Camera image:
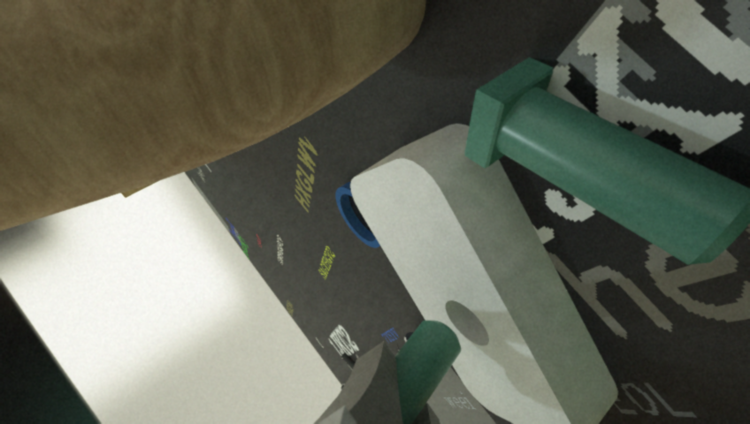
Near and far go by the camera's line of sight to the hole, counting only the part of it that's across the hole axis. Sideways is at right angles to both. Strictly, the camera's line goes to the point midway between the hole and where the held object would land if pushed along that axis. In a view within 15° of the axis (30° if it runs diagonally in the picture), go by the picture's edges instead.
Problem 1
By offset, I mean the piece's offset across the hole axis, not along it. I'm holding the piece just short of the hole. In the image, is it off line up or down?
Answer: up
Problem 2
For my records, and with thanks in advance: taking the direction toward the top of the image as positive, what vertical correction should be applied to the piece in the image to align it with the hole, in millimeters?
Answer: -2 mm
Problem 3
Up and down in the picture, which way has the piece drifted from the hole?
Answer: Up
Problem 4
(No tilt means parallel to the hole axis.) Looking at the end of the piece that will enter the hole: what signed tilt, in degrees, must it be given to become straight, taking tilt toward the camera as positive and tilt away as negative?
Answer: 6°
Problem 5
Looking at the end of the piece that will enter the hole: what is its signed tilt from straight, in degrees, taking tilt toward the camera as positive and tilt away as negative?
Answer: -6°
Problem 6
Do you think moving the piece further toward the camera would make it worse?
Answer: No
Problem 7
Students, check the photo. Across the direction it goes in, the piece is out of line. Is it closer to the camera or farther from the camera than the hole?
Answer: Farther
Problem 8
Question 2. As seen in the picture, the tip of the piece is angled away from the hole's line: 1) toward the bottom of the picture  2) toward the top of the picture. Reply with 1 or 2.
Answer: 2
